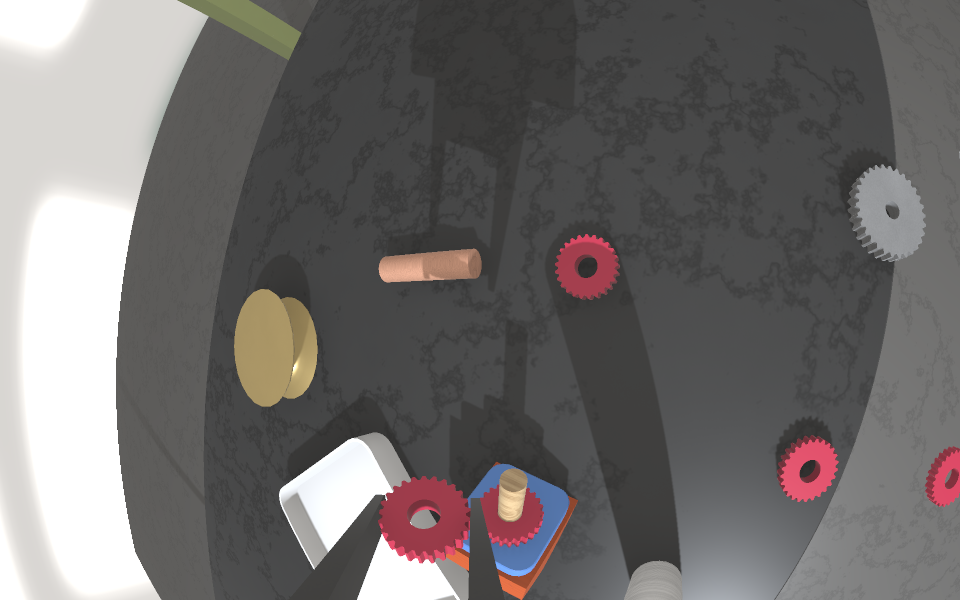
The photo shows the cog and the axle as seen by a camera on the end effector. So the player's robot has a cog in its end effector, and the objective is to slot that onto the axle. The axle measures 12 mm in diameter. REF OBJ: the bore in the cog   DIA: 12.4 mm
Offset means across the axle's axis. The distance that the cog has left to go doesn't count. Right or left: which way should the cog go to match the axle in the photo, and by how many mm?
Right, 36 mm

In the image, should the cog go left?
No

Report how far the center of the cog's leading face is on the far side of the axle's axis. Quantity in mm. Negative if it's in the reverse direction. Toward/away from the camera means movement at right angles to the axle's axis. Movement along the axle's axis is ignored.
-23

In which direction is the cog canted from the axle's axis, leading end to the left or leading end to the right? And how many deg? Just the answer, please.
left, 1°
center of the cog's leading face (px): (426, 523)
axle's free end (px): (513, 480)
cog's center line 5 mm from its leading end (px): (424, 517)
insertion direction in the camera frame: [0.01, 0.83, 0.56]
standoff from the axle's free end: 10 mm
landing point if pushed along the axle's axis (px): (429, 532)
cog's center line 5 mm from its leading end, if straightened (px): (424, 518)
